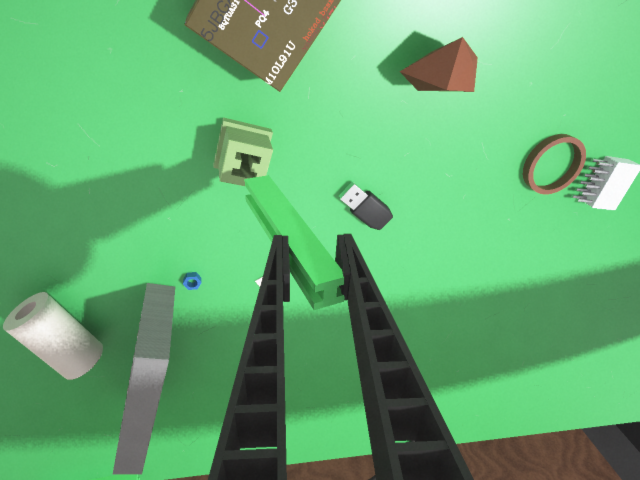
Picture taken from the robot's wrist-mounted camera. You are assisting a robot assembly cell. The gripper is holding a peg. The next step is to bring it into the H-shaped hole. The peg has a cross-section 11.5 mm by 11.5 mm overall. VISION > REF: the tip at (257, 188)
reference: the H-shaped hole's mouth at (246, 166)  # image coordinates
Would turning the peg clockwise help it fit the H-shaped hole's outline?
Yes.
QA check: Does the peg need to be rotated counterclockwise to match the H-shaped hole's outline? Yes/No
No
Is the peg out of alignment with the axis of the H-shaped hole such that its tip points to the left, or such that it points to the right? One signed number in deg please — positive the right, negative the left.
-12
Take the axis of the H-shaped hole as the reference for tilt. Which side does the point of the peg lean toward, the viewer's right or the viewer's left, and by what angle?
The viewer's left, 12°
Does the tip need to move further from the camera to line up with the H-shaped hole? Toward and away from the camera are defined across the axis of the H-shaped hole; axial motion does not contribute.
No
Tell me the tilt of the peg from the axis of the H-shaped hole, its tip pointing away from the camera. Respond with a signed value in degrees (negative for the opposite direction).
-5
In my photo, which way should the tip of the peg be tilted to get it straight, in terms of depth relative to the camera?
Away from the camera
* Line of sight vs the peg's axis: 33 degrees
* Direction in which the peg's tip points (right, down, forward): [-0.40, -0.55, 0.73]
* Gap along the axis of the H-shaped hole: 11 mm
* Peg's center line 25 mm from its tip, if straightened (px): (263, 214)
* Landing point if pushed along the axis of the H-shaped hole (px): (254, 178)
